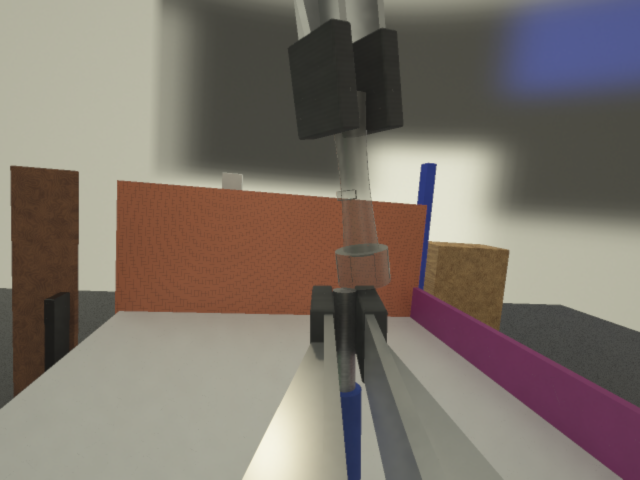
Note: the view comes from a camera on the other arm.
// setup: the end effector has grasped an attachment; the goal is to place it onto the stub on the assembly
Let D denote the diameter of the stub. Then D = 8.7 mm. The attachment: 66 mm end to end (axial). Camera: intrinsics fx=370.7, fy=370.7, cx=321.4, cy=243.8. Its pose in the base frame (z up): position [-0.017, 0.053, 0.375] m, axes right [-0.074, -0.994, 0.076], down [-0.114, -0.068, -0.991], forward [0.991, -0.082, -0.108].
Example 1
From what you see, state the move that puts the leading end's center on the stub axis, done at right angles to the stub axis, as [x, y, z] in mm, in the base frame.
[0.0, 7.4, -0.6]
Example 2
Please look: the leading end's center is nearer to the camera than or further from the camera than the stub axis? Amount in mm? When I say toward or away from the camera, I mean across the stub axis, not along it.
1.2 mm further
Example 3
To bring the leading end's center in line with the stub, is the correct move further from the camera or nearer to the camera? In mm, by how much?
1.2 mm nearer
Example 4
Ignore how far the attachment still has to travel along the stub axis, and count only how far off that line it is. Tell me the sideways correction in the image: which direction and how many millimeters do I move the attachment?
Left, 7.3 mm
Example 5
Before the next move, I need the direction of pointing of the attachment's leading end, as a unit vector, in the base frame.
[0.06, -0.19, -0.98]
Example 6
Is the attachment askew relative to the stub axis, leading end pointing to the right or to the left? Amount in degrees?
6° right
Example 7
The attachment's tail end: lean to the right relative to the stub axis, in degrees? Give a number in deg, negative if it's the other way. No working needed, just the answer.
-6
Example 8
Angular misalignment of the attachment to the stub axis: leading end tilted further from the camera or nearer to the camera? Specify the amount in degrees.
6° further
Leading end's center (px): [364, 282]
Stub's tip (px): [344, 290]
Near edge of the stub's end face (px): [344, 292]
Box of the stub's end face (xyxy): [332, 287, 356, 292]
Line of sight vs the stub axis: 77°
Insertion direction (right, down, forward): [0.00, 0.99, 0.10]
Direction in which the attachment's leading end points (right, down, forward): [0.11, 0.98, 0.19]
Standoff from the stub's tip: 2.8 mm
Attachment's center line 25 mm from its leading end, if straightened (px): [365, 214]
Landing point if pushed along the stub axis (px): [364, 289]
